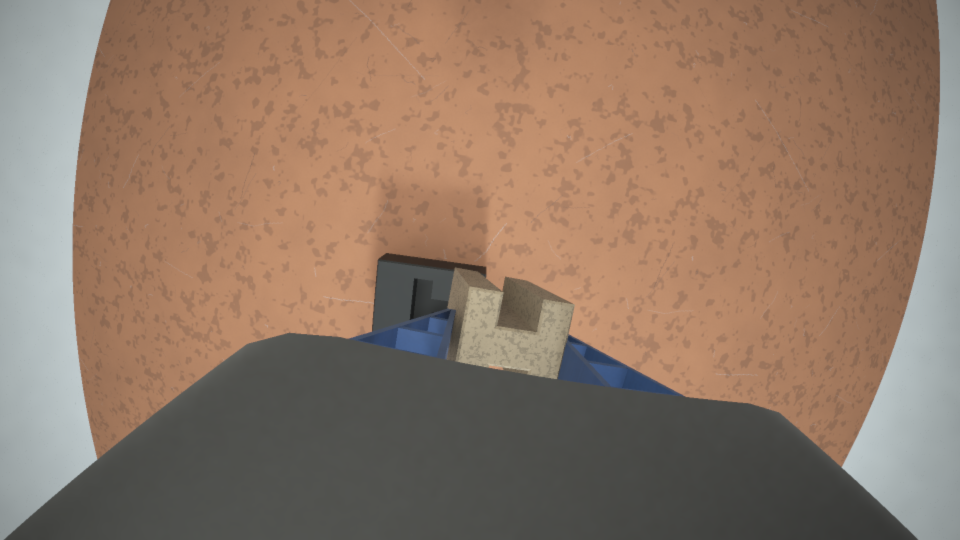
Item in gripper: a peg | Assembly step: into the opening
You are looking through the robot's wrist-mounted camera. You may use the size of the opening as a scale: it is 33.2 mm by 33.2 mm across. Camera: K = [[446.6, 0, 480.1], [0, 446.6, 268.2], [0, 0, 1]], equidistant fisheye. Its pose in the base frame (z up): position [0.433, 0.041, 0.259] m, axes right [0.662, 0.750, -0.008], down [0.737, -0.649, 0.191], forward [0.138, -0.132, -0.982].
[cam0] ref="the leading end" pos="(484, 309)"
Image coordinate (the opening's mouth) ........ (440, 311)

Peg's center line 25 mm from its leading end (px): (492, 321)
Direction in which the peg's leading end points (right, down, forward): [-0.12, -0.09, 0.99]
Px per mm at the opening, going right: 1.8
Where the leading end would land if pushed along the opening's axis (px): (484, 286)
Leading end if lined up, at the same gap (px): (431, 339)
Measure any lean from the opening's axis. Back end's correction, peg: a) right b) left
b
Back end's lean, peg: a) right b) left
a
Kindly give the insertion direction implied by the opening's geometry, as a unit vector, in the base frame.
[0.00, 0.00, -1.00]
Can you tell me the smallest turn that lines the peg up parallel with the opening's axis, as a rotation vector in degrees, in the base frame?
[10, -1, 0]
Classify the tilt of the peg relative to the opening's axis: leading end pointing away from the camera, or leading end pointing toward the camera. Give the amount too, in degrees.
7.3° away
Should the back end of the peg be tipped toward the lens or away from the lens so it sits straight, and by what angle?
Away from the lens, 7.3°
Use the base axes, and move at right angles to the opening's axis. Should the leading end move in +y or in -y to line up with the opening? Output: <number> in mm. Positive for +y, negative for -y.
-27.5
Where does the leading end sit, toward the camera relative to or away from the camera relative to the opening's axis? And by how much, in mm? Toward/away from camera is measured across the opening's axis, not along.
18.4 mm toward
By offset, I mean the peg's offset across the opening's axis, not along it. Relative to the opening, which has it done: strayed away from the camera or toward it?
toward
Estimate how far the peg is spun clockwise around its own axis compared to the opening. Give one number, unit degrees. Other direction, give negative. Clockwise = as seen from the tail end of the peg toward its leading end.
3.3
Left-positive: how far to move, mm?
21.1 mm
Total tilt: 9.6°
